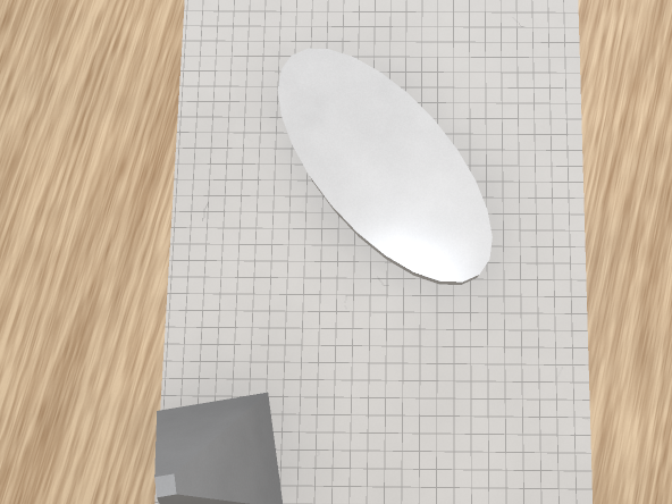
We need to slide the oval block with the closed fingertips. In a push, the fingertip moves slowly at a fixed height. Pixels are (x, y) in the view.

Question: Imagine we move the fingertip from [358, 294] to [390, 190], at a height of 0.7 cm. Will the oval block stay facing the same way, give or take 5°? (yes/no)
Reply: no
